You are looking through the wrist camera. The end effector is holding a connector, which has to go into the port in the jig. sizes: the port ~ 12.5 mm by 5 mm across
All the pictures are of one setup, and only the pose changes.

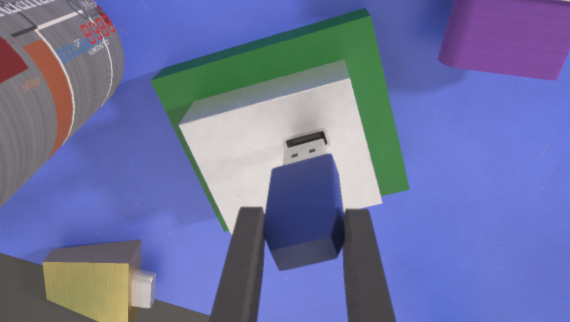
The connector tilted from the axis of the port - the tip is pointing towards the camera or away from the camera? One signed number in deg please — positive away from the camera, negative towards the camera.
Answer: 0
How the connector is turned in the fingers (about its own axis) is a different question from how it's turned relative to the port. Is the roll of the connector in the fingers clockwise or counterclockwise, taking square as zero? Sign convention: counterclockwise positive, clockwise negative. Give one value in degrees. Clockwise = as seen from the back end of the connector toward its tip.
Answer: 19
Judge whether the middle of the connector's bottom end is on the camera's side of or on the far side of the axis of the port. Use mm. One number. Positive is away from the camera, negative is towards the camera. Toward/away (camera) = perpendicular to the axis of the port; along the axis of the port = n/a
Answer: 0
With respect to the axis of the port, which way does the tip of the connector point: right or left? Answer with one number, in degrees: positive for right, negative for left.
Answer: 0
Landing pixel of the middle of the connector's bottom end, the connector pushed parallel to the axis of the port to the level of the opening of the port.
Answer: (305, 142)
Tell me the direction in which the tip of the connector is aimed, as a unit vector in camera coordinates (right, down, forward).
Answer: [0.02, -0.43, 0.90]
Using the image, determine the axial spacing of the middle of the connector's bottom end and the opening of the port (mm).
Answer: 5

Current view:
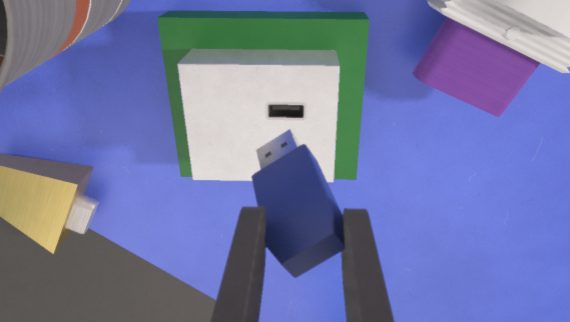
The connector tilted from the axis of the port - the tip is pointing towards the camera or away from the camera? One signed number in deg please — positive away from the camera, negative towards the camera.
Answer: -2
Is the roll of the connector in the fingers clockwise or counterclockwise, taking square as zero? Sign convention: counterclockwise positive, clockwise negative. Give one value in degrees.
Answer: 30
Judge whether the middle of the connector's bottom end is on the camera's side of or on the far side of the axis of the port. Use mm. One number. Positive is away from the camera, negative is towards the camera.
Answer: 0
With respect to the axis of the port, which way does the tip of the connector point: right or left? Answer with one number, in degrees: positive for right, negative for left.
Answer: -15
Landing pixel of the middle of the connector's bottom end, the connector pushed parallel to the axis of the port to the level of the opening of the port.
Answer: (281, 111)
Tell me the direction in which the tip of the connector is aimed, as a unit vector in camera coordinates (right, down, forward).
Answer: [-0.23, -0.48, 0.85]
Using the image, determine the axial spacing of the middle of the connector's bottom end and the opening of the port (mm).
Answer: 23

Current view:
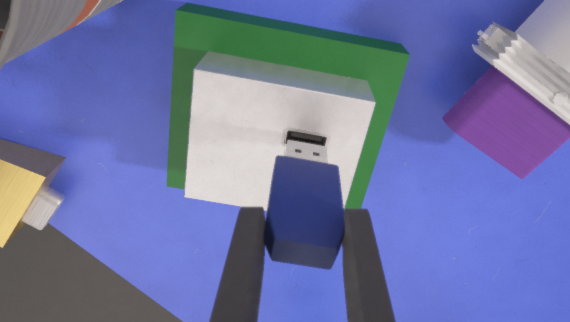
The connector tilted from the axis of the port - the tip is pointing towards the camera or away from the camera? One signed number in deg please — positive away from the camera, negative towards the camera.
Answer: 0
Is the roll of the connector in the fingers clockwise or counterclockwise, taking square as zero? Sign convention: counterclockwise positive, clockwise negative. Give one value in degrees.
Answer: -10
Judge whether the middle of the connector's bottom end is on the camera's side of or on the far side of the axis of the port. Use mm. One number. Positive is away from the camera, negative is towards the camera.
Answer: 0
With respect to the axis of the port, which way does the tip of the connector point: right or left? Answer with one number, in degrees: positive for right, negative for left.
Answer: 0
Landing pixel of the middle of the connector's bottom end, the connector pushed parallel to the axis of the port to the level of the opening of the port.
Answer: (305, 141)
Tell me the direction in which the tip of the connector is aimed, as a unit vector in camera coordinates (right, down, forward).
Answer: [0.02, -0.43, 0.90]
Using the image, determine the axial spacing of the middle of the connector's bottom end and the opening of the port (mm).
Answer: 5

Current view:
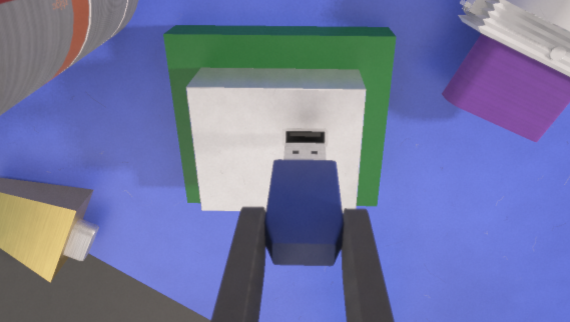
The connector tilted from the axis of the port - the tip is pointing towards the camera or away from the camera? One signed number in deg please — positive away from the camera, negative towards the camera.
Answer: 0
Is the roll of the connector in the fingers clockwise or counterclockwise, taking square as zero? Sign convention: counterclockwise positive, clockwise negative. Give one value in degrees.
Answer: 0
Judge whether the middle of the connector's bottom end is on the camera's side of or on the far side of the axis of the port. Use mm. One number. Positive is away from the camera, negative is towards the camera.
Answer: 0
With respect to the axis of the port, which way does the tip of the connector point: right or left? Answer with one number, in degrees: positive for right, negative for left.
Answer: 0
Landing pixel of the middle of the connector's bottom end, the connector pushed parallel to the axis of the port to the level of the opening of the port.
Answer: (305, 138)
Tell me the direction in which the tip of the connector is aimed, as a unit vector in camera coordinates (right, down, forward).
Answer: [0.02, -0.43, 0.90]
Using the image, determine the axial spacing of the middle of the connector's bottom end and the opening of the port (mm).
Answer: 7
